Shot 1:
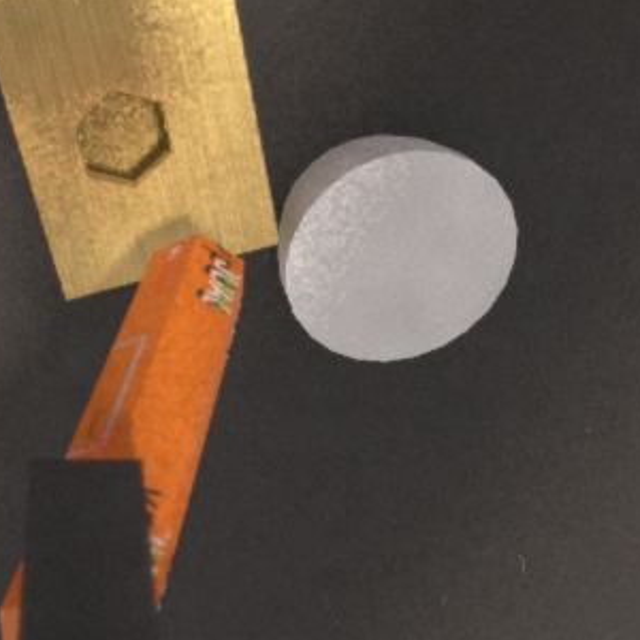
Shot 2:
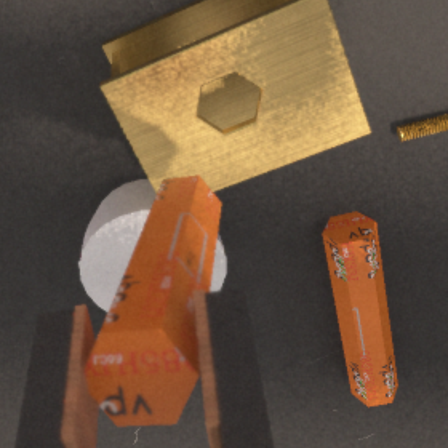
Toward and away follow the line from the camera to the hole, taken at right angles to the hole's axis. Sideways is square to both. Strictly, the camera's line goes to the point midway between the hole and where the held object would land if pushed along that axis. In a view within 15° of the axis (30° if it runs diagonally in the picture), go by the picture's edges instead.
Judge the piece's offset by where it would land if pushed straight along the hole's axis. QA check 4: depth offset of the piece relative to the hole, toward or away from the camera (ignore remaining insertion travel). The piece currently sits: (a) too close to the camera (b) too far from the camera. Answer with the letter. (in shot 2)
b
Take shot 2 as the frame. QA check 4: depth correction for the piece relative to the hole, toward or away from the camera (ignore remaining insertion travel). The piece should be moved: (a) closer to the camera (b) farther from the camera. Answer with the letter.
a
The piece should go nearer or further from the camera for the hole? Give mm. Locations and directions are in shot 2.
Nearer, 10.4 mm.
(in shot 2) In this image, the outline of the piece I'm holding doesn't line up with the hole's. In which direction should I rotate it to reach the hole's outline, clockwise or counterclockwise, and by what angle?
Counterclockwise, 14°.
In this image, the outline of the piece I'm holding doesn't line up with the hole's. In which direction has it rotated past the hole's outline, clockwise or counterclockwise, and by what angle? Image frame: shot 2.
Clockwise, 14°.
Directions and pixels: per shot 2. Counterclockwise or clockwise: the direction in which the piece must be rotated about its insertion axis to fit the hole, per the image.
counterclockwise
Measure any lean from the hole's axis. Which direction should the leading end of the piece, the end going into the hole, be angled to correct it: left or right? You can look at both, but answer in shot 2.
left
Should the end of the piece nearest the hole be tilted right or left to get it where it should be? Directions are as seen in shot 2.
left
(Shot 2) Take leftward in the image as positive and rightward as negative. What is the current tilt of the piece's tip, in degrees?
-6°
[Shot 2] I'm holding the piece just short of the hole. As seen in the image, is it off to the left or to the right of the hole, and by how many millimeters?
To the left, 17.5 mm
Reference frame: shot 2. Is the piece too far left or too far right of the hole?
left
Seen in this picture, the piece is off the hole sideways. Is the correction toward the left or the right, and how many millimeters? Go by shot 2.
Toward the right, 17.5 mm
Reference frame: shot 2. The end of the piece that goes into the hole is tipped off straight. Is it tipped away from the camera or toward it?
away
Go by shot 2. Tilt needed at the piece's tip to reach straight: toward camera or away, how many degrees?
Toward, 18°
